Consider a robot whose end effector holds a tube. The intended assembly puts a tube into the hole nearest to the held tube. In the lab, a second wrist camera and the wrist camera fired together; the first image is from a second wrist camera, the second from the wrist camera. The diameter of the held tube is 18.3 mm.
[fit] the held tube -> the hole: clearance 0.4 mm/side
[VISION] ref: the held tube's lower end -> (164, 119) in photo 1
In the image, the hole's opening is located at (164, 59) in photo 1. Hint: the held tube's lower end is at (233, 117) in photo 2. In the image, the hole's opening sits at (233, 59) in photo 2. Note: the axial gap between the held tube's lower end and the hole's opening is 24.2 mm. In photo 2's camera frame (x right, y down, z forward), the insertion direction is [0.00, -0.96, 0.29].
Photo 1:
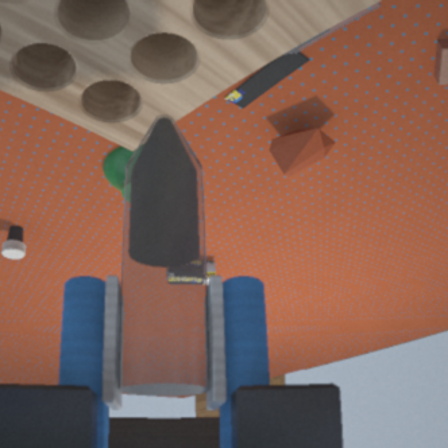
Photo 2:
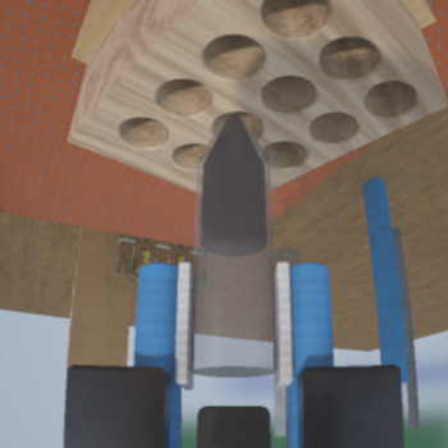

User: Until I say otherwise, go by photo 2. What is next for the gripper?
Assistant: It's lined up and straight, so push it straight in.
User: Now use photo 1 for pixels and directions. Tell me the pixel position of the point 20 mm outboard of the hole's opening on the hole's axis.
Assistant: (164, 108)
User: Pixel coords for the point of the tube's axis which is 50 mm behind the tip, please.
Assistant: (164, 304)
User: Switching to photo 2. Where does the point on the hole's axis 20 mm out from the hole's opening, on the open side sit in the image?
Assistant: (233, 106)
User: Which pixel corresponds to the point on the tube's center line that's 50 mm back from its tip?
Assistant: (233, 292)
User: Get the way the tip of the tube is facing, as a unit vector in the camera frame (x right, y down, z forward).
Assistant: [0.00, -0.96, 0.29]
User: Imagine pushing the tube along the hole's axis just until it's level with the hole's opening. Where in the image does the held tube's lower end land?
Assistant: (233, 59)
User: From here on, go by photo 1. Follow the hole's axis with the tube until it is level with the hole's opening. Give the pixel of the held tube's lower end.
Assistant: (164, 59)
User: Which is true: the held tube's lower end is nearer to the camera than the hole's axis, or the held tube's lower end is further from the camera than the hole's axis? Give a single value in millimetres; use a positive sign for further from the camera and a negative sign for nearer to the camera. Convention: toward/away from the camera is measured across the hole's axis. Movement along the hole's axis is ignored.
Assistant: -0.1
